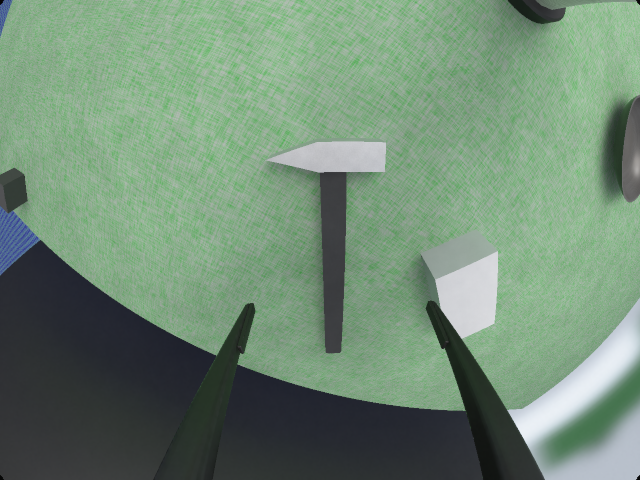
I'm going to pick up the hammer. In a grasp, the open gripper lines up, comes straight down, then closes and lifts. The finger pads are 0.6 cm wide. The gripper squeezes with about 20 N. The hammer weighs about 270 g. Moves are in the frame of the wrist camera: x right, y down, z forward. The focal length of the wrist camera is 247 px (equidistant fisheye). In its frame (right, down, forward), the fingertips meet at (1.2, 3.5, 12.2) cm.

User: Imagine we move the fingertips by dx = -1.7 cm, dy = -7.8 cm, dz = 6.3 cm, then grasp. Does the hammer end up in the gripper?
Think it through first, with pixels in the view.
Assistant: Open fingertips: (254, 185) and (371, 184)
Their height above the table: 0.7 cm
Way in: clear.
The fingers overlap it by 0.9 cm from their tips.
Width at the pads: 1.9 cm
Once gripped, the pads press on it head-on.
Weight: about 270 g
Center of mass: (336, 177), 0.6 cm horizontally from the middle of where it's gripped
The pads can hold that.
Answer: Yes

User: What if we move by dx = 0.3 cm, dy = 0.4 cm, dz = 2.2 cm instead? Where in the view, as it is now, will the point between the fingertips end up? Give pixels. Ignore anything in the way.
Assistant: (344, 304)

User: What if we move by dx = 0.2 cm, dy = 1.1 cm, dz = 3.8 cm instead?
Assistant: (340, 308)
